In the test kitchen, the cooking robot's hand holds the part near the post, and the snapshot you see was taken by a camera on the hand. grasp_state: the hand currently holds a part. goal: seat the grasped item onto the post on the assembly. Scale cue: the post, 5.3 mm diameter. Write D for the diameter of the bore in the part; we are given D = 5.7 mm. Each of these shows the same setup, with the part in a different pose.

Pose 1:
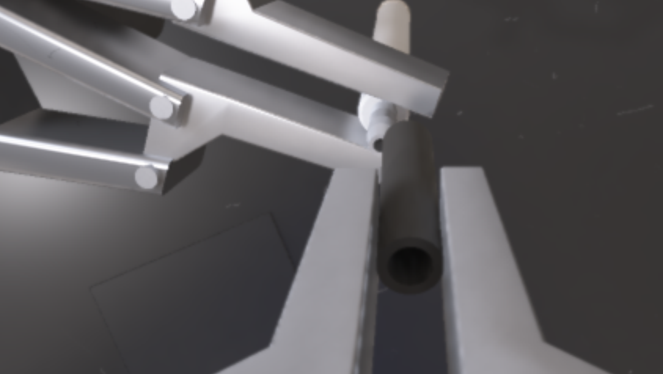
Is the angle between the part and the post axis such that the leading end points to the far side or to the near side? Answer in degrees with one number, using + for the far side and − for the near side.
-2.2

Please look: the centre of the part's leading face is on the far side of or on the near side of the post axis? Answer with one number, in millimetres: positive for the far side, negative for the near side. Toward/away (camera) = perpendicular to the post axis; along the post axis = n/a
-1.5
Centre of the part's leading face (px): x=407, y=142
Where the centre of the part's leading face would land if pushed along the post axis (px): x=407, y=138

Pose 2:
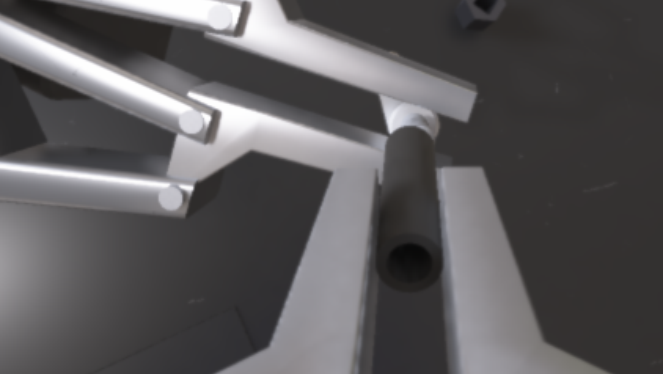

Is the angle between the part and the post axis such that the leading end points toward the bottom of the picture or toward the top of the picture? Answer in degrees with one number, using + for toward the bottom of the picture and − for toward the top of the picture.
-9.0

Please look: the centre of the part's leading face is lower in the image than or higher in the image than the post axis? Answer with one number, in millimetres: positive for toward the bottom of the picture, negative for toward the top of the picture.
+0.1
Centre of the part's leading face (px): x=409, y=147
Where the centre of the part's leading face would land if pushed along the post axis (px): x=409, y=146

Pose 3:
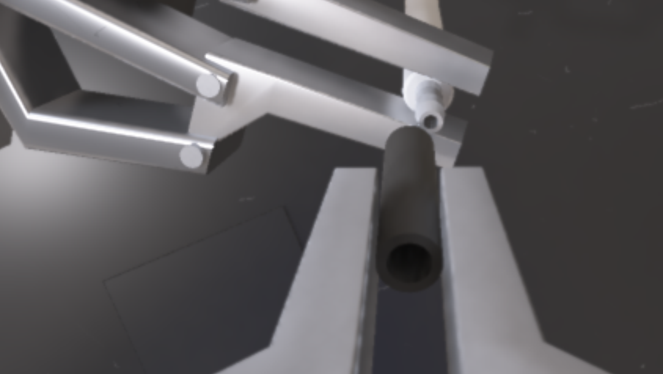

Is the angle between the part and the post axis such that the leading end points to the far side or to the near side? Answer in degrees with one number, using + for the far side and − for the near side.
0.0

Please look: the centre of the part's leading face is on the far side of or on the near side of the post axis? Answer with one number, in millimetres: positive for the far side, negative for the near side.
+3.5
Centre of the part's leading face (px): x=409, y=147
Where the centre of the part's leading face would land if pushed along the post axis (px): x=409, y=141

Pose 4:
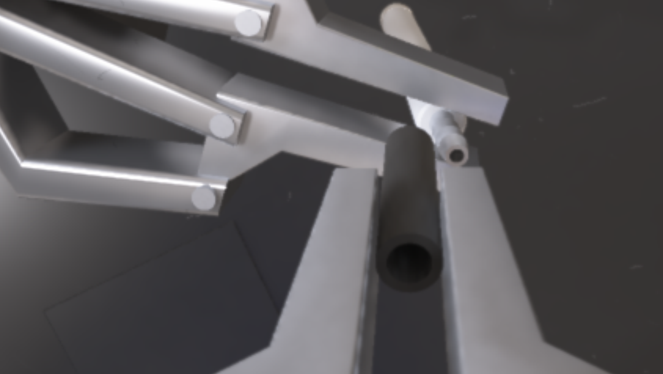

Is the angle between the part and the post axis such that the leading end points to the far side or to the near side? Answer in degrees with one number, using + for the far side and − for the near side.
+2.5

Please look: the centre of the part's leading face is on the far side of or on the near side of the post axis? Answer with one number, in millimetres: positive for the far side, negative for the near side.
-4.8
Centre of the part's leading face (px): x=409, y=147
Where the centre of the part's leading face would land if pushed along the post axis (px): x=409, y=146

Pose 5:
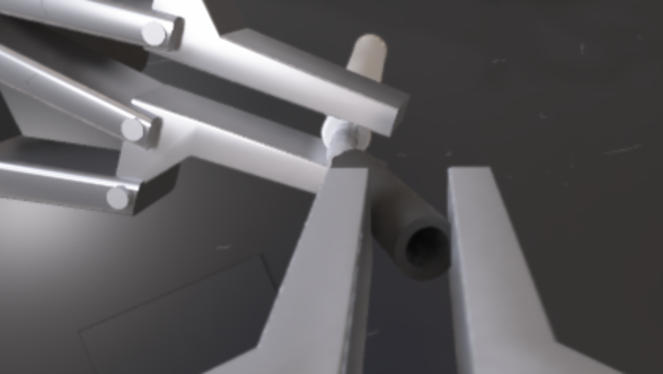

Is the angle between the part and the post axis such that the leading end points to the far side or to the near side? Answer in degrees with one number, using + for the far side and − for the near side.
+9.8

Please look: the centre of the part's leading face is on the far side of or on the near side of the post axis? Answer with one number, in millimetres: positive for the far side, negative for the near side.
-1.7
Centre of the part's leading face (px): x=352, y=172
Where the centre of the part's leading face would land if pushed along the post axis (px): x=356, y=157

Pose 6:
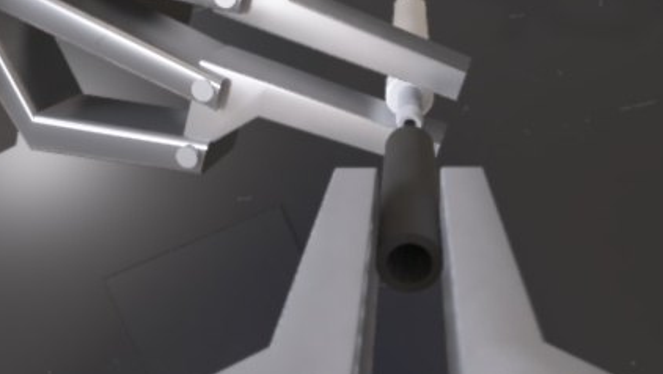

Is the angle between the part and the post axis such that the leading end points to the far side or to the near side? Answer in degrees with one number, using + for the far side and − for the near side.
0.0

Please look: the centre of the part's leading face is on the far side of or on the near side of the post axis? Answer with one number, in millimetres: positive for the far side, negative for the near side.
0.0
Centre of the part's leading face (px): x=409, y=147
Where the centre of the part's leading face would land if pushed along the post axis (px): x=409, y=125

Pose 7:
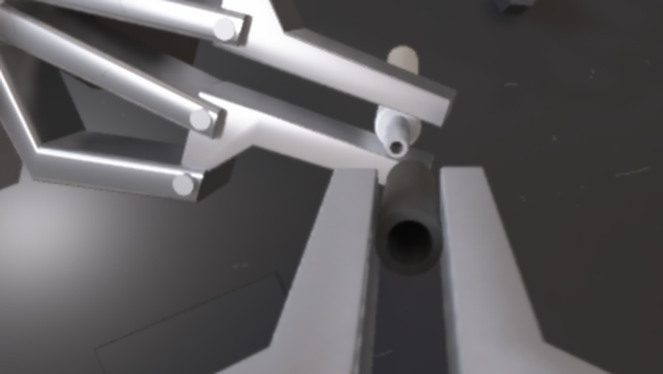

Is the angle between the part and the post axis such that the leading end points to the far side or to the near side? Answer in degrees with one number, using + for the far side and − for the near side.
+7.5

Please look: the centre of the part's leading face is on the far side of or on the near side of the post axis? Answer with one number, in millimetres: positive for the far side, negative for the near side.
+1.6
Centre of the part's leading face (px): x=410, y=183
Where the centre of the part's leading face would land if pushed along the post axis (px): x=410, y=156

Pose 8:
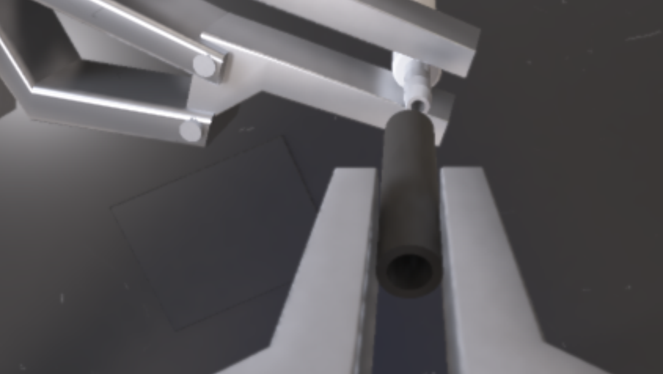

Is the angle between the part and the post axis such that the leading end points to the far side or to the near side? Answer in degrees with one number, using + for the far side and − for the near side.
0.0

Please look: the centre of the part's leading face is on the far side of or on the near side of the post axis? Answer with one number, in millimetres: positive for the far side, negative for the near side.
0.0
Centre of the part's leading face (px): x=409, y=130
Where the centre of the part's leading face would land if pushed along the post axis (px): x=409, y=106
